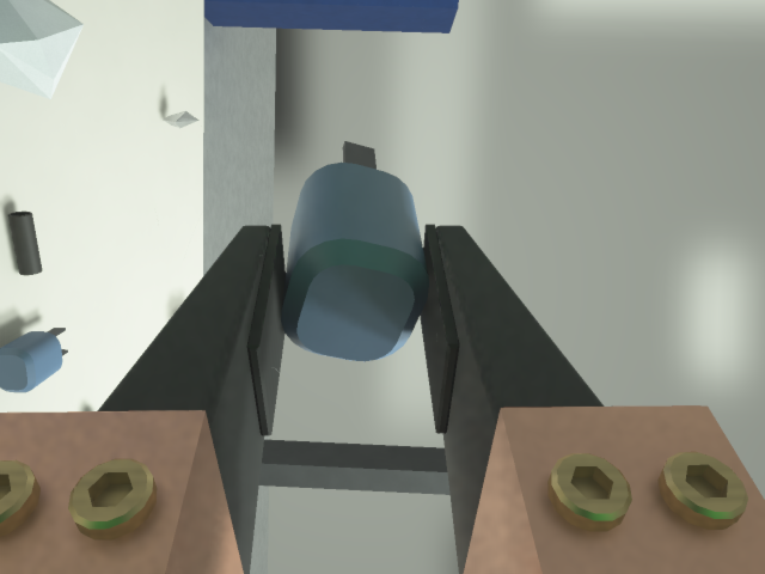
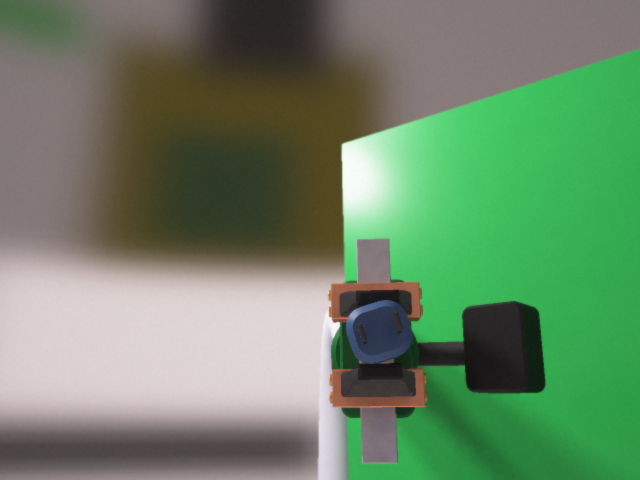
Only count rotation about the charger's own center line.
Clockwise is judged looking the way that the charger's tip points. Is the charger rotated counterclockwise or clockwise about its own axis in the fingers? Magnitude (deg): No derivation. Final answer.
Clockwise, 16.3°

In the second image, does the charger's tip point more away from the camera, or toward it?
Toward

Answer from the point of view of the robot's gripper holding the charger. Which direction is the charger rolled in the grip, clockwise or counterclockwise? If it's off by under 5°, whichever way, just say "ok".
Clockwise
